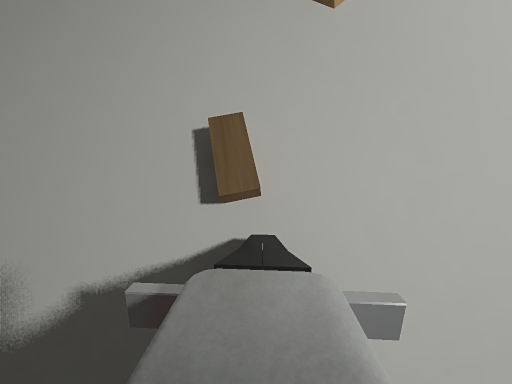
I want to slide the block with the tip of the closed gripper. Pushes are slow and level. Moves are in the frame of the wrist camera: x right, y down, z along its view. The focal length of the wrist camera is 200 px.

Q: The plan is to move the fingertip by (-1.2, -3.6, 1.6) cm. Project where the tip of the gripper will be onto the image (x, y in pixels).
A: (244, 188)

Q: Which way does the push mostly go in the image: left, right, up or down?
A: up

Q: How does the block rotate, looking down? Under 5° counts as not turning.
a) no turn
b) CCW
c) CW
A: a

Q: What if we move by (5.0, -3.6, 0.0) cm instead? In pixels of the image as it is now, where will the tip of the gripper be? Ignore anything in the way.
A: (344, 188)
